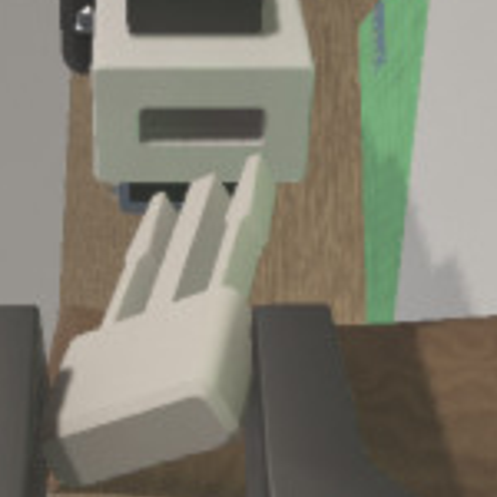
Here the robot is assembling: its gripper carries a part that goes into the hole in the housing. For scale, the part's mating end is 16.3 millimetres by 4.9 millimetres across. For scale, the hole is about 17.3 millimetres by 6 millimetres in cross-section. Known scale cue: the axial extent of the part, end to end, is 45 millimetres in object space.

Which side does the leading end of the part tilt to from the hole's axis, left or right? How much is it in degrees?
12° right
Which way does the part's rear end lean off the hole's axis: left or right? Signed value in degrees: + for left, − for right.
+12
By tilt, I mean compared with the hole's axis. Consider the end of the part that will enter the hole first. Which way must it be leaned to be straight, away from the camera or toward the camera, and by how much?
Toward the camera, 2°
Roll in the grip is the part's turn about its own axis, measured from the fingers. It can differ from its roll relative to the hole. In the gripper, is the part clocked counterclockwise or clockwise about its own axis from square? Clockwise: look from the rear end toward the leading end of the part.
Counterclockwise
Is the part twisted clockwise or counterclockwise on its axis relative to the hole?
Counterclockwise
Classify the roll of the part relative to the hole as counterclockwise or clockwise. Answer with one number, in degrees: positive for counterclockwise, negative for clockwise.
+31
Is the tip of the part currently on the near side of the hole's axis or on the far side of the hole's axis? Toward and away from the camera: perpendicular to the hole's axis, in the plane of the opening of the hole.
Near side
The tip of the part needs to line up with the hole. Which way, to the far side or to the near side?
Far side
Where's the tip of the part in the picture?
[214, 192]
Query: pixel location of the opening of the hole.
[202, 126]
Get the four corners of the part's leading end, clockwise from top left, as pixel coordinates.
[152, 196], [259, 153], [278, 187], [172, 228]
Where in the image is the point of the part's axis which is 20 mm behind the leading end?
[182, 288]
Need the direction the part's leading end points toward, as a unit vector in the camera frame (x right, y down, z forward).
[0.20, -0.62, 0.76]
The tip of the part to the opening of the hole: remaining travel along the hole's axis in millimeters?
22.9 mm
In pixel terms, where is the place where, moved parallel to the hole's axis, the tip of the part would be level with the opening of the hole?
[206, 98]
